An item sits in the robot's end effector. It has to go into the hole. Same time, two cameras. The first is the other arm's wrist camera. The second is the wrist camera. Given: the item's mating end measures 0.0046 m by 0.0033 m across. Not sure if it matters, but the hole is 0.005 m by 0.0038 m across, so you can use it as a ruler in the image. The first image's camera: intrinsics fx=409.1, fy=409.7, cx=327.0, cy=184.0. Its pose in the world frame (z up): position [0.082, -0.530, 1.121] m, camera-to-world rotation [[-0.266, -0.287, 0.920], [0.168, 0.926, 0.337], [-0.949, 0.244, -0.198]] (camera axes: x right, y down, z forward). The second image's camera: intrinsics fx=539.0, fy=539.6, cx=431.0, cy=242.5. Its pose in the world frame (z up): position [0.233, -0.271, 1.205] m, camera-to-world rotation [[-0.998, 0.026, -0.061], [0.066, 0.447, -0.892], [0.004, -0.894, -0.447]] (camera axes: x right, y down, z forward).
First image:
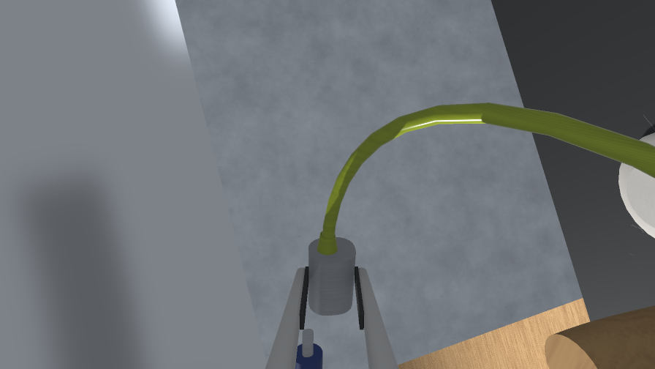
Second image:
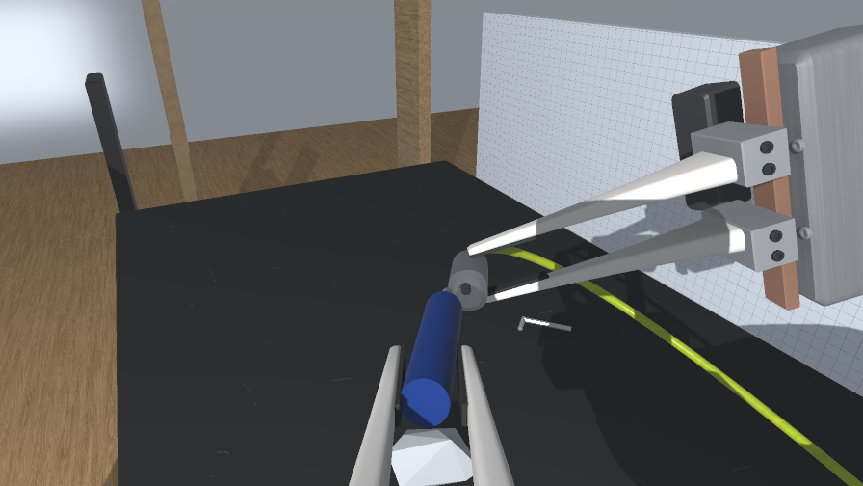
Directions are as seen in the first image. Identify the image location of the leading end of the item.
(307, 331)
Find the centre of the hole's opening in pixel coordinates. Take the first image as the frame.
(325, 304)
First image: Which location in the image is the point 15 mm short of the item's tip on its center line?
(307, 357)
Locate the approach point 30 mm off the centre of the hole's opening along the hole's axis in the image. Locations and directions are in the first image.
(323, 360)
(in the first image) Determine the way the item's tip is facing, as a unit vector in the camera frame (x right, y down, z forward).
[0.03, -0.89, -0.46]
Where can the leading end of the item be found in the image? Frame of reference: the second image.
(447, 294)
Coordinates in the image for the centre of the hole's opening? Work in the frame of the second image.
(465, 288)
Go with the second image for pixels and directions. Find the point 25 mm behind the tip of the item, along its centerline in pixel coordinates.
(440, 328)
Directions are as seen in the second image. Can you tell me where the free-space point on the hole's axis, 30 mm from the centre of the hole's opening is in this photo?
(461, 326)
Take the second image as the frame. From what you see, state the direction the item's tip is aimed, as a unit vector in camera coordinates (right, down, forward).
[0.11, -0.30, 0.95]
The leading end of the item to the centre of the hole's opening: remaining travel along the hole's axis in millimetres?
18.0 mm
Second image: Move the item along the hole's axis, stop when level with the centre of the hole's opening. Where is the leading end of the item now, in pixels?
(451, 274)
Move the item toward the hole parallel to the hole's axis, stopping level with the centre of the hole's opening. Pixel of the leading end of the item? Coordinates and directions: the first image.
(308, 297)
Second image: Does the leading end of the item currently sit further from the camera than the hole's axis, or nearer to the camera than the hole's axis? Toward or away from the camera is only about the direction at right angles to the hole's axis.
Nearer
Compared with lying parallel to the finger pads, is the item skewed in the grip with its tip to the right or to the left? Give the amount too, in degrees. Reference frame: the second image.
7° right
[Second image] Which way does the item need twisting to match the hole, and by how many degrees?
Counterclockwise, 7°
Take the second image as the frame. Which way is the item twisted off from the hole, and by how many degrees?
Clockwise, 7°
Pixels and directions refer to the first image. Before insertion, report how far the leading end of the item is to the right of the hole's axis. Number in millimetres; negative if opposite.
-6.6
